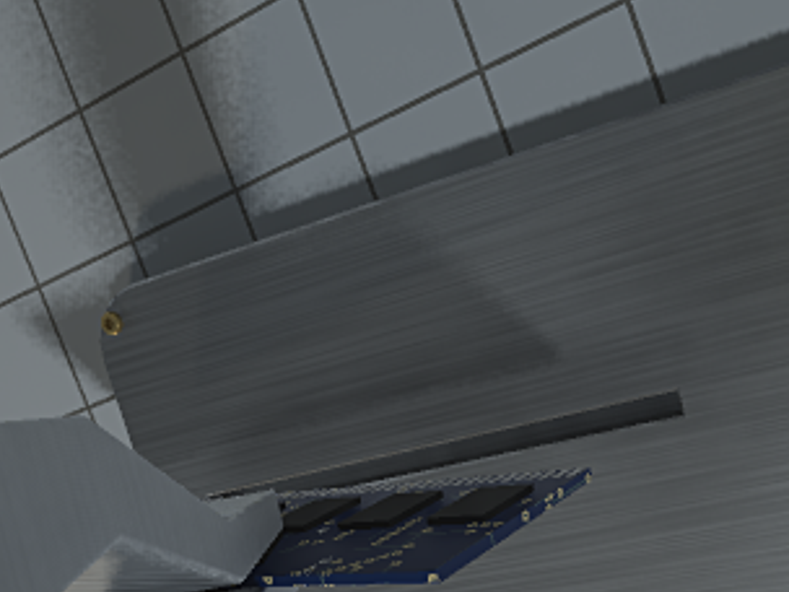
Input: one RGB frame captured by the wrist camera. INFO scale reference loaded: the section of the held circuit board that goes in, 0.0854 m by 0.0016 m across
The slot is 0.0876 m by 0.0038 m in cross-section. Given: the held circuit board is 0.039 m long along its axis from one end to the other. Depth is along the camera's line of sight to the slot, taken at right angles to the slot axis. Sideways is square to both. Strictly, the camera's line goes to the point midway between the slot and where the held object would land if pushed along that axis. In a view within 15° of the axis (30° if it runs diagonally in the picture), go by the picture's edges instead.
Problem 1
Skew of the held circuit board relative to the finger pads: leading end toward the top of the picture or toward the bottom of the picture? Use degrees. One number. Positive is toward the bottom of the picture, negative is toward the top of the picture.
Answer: -1

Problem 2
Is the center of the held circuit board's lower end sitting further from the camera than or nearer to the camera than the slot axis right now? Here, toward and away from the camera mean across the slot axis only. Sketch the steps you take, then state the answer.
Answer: Leading end at [342, 492], slot at [421, 460]
Gap along the axis ≈ 15.5 mm
Pushed straight in, it lands at [388, 466]
Its miss has a component of 32.0 px further from the camera
Scale that way ≈ 5.28 px/mm
Offset = 32.0 / 5.28 = 6.1 mm
Answer: Further

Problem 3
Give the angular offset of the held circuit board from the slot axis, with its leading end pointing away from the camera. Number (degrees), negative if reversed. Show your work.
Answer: Leading end at [342, 492]
10 mm back along its center line: [301, 512]
If it were straight, that would be at [308, 511]
The difference has a component of 7.4 px further from the camera
At about 5.65 px/mm, that's 7.4 / 5.65 = 1.3 mm
Its back end leans asin(1.3 / 10) = 7° that way, so its leading end points nearer to the camera
Answer: -7

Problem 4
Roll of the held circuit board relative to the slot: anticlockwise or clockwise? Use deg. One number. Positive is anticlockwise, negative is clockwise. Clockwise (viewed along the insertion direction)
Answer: -5
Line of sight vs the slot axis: 30°
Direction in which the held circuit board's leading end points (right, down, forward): [0.50, -0.26, 0.83]
